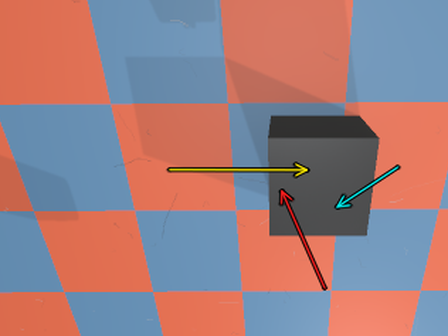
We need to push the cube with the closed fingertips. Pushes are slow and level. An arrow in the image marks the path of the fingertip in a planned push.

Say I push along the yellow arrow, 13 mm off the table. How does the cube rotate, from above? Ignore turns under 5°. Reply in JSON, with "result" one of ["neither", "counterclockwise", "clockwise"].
{"result": "neither"}
